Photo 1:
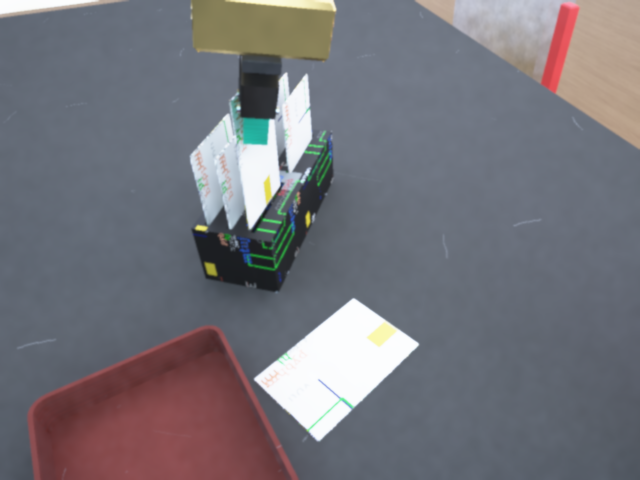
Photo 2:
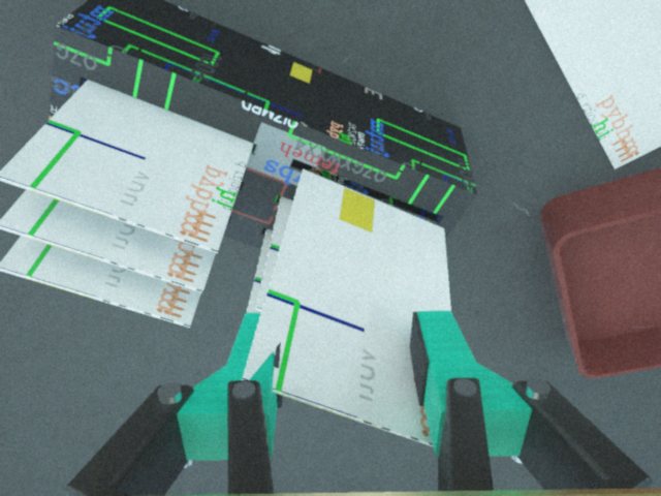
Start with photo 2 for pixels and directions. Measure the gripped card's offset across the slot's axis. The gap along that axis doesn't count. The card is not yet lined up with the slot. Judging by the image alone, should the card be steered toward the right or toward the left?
Toward the left
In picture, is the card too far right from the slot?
Yes
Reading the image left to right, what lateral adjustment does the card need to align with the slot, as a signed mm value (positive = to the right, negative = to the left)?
-2 mm
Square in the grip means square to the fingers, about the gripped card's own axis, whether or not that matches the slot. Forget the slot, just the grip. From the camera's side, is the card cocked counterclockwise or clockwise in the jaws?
clockwise
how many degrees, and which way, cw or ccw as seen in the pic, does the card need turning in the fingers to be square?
23° ccw
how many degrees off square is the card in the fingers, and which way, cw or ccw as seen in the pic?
23° cw
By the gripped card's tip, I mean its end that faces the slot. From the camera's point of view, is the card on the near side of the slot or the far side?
The far side.
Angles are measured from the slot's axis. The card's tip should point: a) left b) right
a
